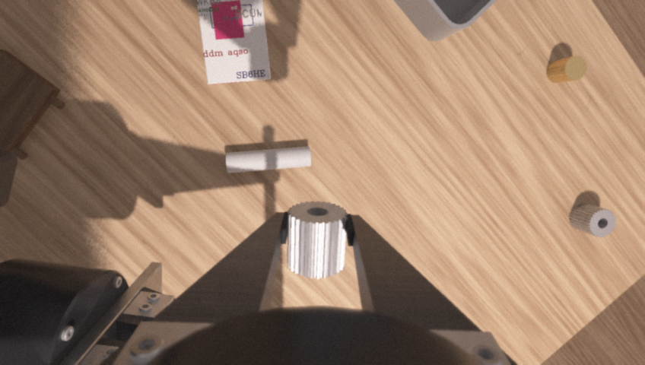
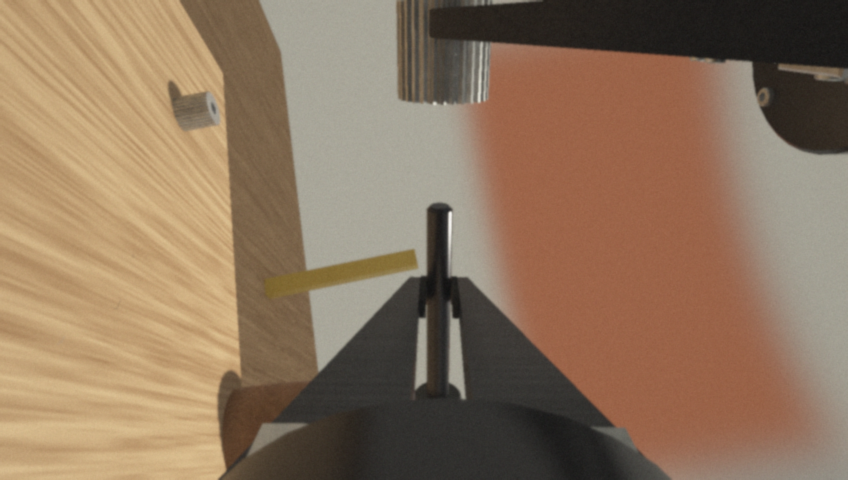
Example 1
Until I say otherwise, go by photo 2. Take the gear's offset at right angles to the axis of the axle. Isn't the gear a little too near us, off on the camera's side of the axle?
No
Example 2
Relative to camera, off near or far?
Far
